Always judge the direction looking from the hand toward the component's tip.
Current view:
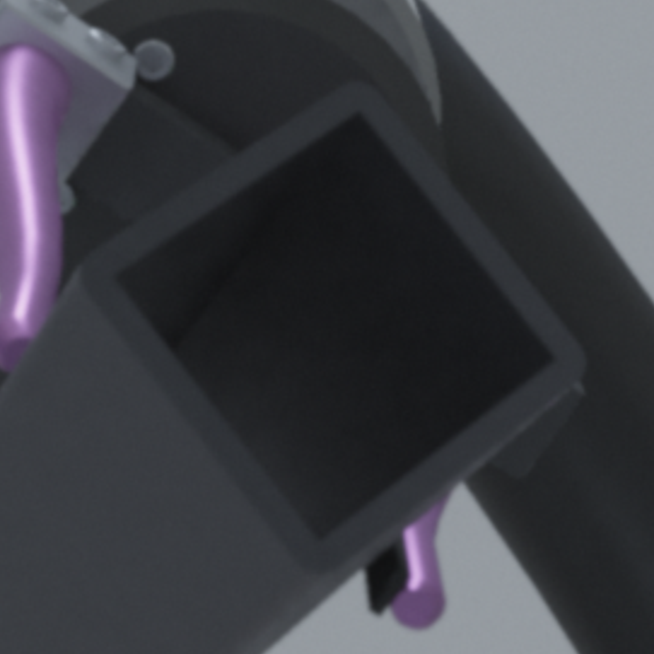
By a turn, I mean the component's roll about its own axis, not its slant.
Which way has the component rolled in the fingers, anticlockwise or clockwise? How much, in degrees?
Anticlockwise, 23°

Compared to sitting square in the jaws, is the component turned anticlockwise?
Yes
